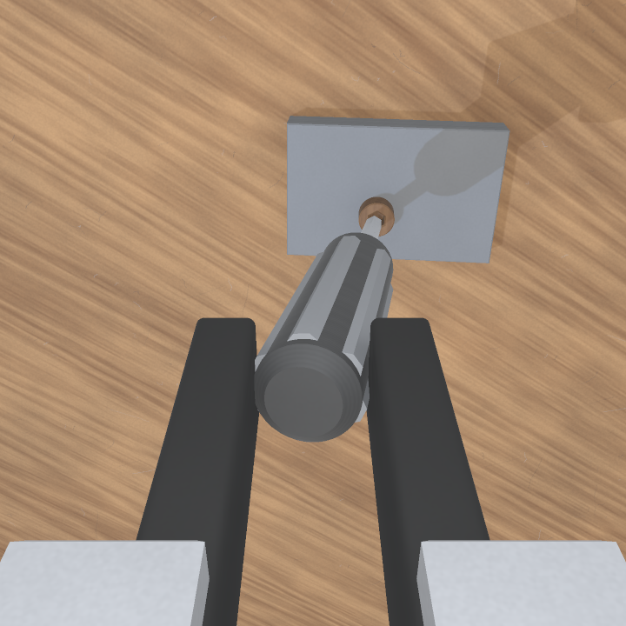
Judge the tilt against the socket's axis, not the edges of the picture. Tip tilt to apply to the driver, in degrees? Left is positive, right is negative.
+6.5°

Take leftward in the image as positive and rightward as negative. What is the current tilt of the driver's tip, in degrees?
-6.5°

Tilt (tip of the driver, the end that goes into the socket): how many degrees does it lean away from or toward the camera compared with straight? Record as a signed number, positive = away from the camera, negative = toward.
6.0°

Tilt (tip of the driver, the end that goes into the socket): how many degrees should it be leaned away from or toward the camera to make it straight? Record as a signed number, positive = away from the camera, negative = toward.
-6.0°

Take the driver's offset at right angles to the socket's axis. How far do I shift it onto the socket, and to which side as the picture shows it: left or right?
0.9 mm to the right
